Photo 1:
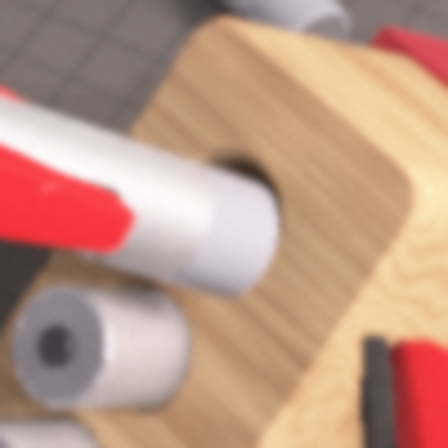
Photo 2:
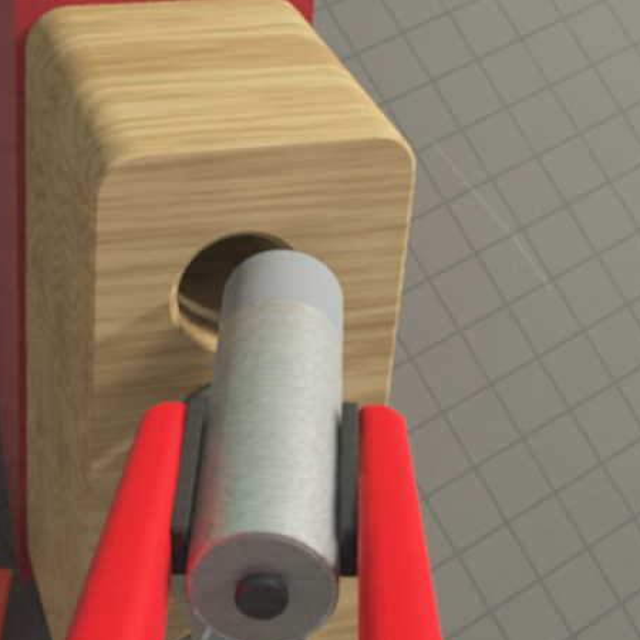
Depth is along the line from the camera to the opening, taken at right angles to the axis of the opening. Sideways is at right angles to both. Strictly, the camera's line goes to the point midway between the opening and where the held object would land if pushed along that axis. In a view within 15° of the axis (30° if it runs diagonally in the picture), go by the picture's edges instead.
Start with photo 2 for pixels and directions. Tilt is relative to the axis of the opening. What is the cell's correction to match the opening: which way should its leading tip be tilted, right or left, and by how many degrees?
Left, 18 degrees

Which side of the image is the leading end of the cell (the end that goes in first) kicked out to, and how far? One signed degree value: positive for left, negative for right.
-18°

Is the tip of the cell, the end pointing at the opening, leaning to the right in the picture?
Yes

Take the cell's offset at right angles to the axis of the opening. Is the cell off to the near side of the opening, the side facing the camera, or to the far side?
far

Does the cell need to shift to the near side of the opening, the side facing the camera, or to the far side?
near

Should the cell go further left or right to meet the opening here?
left

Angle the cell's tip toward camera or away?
toward
